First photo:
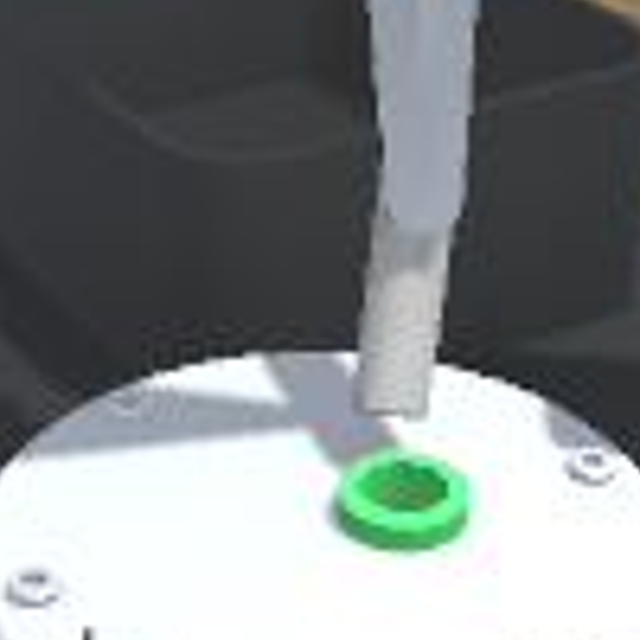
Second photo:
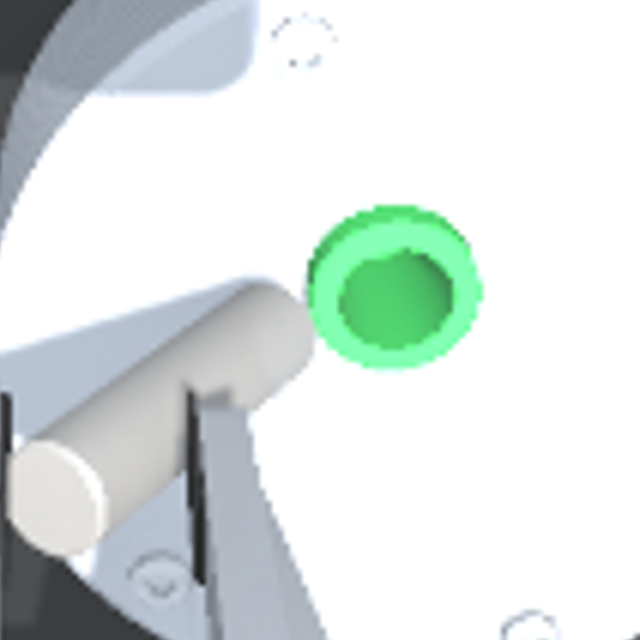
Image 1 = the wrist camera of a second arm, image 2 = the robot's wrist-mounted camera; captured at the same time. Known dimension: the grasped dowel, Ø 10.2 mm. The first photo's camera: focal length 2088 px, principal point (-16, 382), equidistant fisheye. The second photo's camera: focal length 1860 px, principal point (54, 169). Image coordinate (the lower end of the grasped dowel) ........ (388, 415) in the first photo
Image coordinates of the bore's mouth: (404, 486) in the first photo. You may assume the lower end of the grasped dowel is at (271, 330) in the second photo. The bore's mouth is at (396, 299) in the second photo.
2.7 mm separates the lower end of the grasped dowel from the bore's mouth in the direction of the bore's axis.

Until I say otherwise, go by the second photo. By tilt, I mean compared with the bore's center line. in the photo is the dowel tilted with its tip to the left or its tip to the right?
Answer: right
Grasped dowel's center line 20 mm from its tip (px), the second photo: (176, 403)
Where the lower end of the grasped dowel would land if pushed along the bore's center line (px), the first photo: (387, 432)
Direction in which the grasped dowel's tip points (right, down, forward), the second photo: [0.52, -0.26, 0.81]
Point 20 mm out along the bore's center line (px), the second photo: (431, 409)
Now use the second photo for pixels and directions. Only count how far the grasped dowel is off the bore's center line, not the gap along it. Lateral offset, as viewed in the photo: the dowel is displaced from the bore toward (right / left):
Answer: Left
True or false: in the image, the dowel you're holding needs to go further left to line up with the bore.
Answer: False
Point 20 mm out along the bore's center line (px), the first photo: (410, 350)
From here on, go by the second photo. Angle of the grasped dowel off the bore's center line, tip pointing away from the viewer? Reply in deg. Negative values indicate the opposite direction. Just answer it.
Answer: 16
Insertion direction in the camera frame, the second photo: [0.01, -0.43, 0.90]
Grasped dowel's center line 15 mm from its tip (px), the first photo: (403, 301)
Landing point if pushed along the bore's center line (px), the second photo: (268, 316)
